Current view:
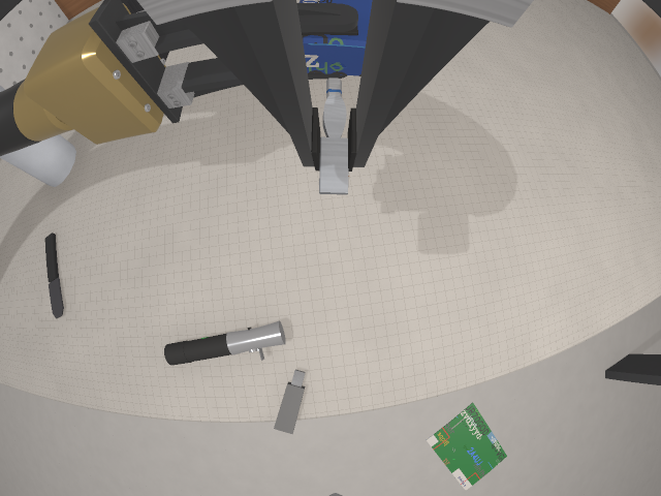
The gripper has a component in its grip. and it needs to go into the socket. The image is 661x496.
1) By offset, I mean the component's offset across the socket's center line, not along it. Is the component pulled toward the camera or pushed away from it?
pulled
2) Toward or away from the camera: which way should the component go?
Away from the camera
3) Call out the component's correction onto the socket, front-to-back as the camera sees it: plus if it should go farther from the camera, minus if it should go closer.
+1.4 mm
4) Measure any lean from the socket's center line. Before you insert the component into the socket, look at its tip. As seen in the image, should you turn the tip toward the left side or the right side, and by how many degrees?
The right side, 4 degrees
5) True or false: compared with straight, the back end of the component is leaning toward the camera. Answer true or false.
false
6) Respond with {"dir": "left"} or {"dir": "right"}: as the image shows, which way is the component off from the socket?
{"dir": "left"}
